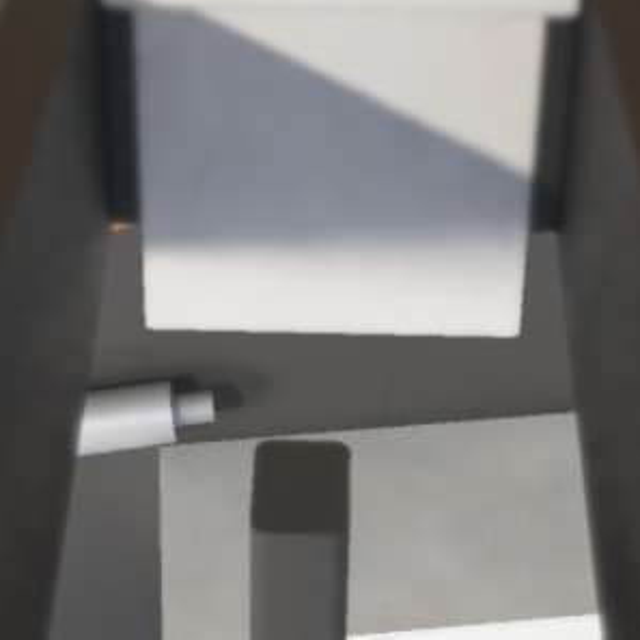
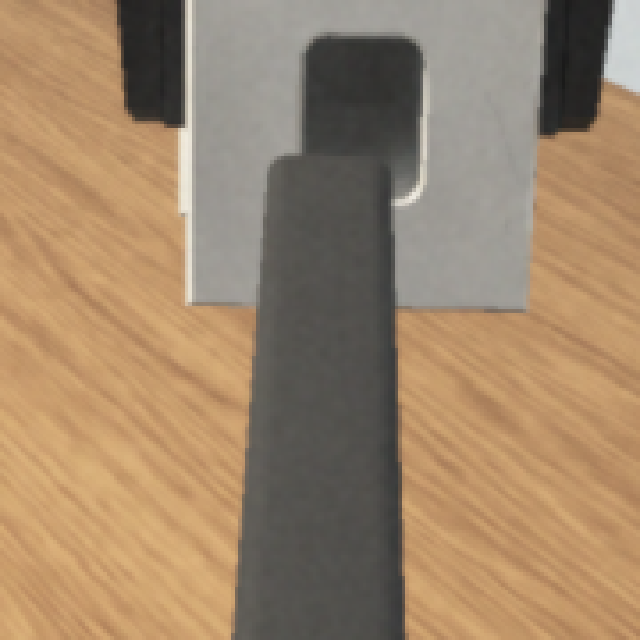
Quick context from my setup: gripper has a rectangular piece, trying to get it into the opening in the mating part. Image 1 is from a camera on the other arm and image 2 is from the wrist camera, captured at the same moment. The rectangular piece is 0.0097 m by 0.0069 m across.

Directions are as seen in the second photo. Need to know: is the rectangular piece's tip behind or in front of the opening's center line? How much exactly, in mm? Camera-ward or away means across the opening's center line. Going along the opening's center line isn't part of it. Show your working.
The second photo: tip at [328, 240], opening at [362, 120]
The first photo: tip at [301, 485], opening at [334, 217]
Let g be the gap along the axis, d the offset away from the second photo's camera, and s the offset to the right in the second photo
s ≈ -2.0 mm
In the second photo it looks 6.5 mm out along the axis: 0.29 g + 0.96 d + 0.02 s = 6.5
In the first photo it looks 18.9 mm out along the axis: 0.82 g - 0.57 d + 0.01 s = 18.9
Solving: g = 23.0 mm, d = -0.1 mm
=> in front, 0.1 mm
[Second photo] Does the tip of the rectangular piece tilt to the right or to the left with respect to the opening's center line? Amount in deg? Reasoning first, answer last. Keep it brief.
Tip at [328, 240]
50 mm back along its center line: [319, 623]
If it were straight, that would be at [319, 623]
The difference has a component of 0.0 px to the left
At about 23.41 px/mm, that's 0.0 / 23.41 = 0.0 mm
Its tail end leans asin(0.0 / 50) = 0° that way
=> 0°
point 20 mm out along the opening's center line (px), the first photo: [329, 454]
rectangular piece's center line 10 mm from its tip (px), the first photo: [299, 589]
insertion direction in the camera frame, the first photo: [0.02, -0.87, -0.50]
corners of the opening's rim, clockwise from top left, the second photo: [303, 37], [425, 39], [419, 202], [300, 199]
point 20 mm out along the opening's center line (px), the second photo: [362, 224]
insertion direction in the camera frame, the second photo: [0.02, -0.52, 0.85]
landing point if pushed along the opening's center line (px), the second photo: [330, 120]
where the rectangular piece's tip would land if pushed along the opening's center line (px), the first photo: [304, 217]
